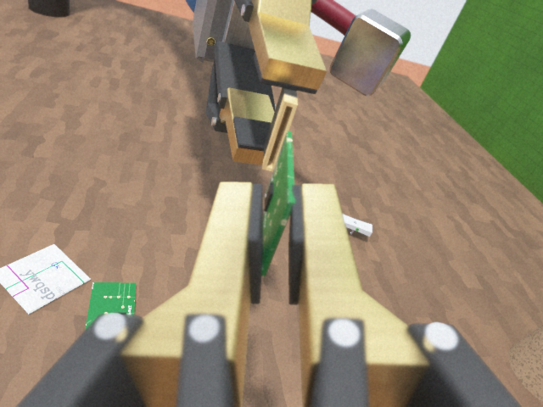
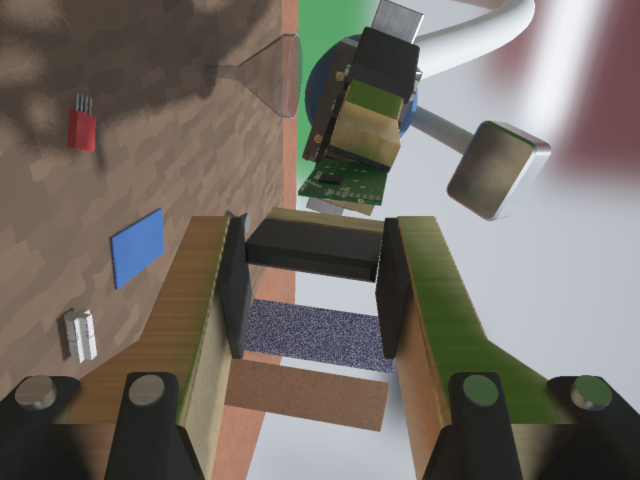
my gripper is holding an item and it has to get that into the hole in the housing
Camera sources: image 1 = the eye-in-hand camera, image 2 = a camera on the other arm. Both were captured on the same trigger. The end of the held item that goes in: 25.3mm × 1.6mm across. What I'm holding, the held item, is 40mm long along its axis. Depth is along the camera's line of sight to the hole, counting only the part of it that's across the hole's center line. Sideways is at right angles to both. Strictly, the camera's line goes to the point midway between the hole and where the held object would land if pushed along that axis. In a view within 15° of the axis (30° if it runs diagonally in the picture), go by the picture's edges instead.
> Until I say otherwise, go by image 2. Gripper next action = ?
It's lined up and straight, so slide it straight in.
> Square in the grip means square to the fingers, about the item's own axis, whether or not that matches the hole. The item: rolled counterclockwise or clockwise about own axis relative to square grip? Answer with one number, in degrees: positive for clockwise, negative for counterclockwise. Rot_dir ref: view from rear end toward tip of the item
15.8
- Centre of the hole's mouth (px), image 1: (279, 138)
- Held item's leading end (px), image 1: (277, 164)
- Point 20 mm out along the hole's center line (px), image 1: (278, 164)
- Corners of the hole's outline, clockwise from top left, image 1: (286, 105), (292, 107), (272, 168), (266, 167)
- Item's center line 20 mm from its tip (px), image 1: (277, 198)
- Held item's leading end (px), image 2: (339, 198)
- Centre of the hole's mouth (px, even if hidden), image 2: (327, 223)
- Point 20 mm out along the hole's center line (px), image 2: (339, 198)
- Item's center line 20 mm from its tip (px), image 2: (348, 179)
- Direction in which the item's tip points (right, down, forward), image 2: [-0.20, 0.42, -0.88]
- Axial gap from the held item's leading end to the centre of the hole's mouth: 20.3 mm
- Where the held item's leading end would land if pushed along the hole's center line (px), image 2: (327, 223)
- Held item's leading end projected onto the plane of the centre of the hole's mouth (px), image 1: (278, 138)
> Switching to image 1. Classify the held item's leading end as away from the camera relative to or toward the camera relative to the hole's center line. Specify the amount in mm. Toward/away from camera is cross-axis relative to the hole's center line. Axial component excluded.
0.0 mm
